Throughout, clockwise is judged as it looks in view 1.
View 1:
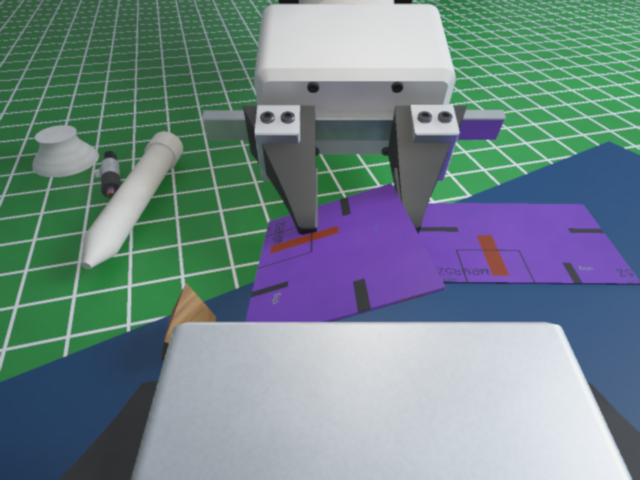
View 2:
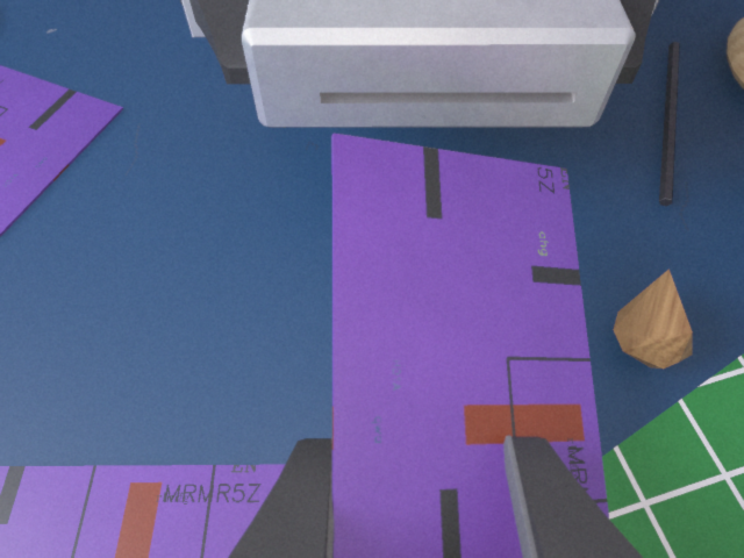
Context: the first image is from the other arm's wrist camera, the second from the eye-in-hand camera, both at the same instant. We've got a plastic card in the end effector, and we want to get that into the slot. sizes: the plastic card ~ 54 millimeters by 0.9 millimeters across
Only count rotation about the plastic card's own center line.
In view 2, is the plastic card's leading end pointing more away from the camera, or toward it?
away

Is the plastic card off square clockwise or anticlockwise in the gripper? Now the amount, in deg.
18 degrees anticlockwise
